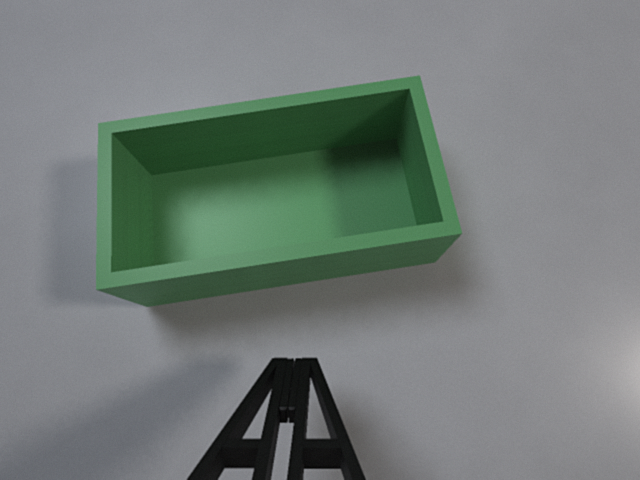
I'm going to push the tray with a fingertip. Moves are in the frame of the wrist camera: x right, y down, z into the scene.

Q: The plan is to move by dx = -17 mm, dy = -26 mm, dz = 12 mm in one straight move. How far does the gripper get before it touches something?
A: About 26 mm

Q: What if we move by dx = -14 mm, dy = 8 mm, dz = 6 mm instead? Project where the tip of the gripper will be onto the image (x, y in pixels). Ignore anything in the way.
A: (244, 386)

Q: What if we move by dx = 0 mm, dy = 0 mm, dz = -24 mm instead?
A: (287, 401)

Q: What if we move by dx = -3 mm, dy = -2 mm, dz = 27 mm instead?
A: (289, 334)

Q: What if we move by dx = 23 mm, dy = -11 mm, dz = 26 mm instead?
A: (373, 304)
